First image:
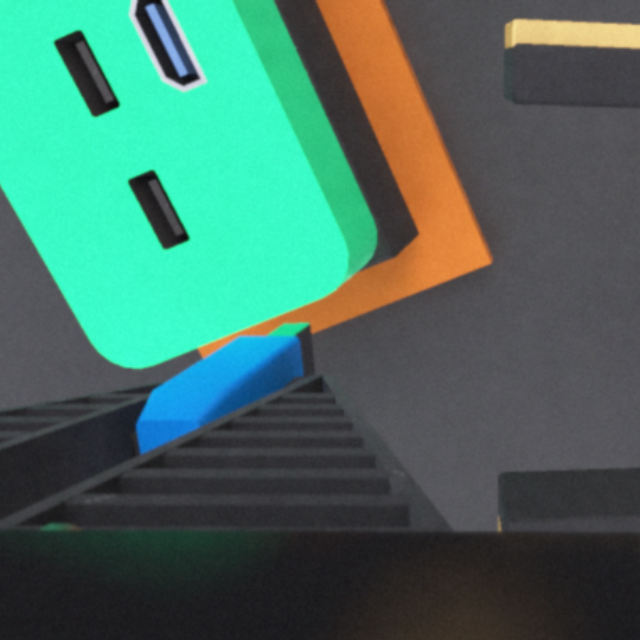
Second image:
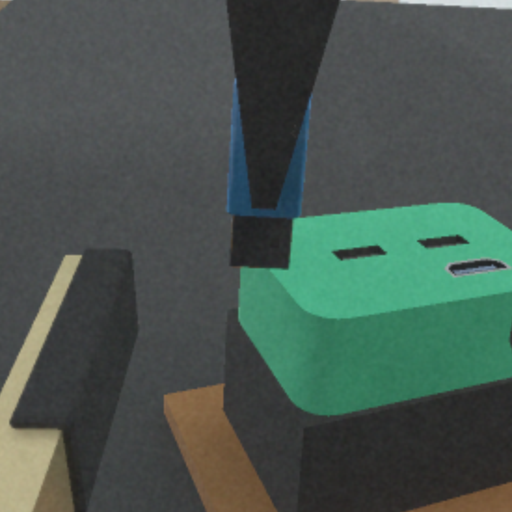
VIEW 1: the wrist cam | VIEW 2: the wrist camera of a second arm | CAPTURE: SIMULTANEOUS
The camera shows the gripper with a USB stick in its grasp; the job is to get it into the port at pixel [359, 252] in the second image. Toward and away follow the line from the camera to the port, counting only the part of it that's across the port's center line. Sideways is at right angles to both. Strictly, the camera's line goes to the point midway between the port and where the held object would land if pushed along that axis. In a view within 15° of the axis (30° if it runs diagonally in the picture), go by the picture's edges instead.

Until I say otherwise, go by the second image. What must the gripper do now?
Swing the USB stick's rear end 2 degrees toward the camera, pivoting on its tip. Roll it 21 degrees counterclockwise, as seen from its rear end. Shift the USB stick 21.4 mm right and 25.6 mm away from the camera. Then push it straight in.
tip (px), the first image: (300, 357)
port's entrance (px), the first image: (159, 210)
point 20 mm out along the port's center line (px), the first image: (93, 227)
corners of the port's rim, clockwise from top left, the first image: (126, 180), (154, 168), (191, 239), (163, 251)
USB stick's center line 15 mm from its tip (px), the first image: (266, 387)
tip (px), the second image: (259, 264)
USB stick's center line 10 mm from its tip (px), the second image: (262, 218)
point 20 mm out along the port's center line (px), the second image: (367, 172)
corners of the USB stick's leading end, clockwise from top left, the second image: (230, 257), (288, 261), (289, 270), (229, 267)
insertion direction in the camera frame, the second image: [-0.08, 0.93, 0.36]
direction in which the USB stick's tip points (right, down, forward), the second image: [-0.09, 0.94, 0.32]
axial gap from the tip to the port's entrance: 7.7 mm
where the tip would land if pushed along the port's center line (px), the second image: (257, 297)
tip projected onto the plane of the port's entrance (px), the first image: (314, 344)
